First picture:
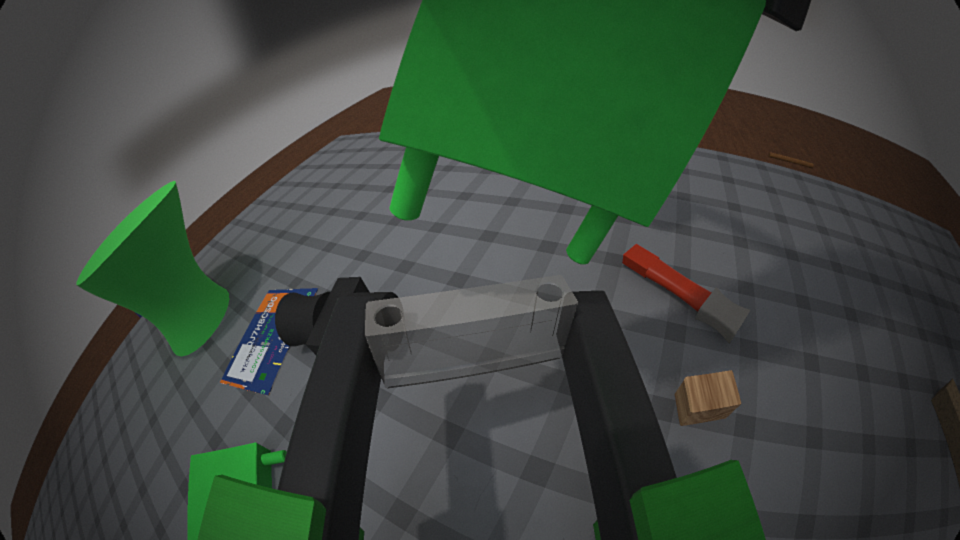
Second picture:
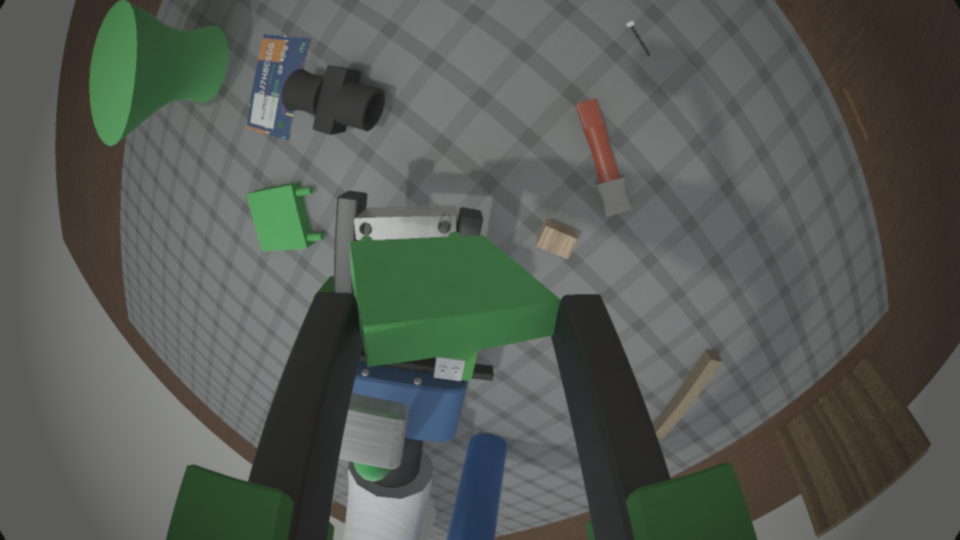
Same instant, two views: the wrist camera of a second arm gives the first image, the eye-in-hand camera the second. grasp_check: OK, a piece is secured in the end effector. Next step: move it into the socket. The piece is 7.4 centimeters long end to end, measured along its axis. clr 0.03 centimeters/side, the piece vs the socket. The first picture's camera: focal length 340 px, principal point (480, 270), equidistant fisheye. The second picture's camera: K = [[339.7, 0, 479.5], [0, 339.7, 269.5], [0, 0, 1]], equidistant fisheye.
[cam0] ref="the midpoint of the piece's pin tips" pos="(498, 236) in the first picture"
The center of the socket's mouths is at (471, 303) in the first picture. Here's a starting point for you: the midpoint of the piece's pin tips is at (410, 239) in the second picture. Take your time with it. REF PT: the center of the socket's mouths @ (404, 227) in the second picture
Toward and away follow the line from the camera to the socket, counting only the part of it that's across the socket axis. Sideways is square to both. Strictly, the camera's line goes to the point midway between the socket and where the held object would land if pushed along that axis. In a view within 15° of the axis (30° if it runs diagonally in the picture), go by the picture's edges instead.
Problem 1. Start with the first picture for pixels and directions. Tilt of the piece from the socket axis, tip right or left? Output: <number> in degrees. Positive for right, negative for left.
-20

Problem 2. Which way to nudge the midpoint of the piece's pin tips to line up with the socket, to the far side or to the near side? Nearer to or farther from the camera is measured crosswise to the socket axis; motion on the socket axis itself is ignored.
Near side

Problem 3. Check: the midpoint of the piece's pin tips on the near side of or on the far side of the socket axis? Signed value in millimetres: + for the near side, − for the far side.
-2

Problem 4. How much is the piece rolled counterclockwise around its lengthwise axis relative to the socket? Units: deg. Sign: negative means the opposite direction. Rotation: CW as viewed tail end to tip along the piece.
-5

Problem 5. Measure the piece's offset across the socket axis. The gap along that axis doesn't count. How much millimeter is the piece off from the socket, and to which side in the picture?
6 mm to the right

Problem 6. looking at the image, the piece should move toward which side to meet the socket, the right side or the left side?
the left side

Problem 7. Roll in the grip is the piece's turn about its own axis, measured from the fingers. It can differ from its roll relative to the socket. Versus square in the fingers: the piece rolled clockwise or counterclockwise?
Clockwise

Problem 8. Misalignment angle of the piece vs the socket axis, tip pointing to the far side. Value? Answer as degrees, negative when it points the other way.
-3

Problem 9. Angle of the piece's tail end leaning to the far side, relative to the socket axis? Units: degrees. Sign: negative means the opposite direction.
3
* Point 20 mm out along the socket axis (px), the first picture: (470, 233)
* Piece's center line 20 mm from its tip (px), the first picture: (538, 152)
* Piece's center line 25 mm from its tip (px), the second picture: (424, 261)
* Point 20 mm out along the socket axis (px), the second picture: (397, 241)
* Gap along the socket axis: 18 mm
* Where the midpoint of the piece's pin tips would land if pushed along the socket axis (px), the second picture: (416, 227)
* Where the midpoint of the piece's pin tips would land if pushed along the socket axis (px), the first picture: (495, 299)

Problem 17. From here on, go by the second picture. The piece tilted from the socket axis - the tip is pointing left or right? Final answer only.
Left

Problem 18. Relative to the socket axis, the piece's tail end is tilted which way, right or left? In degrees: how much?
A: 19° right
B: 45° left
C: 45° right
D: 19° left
A
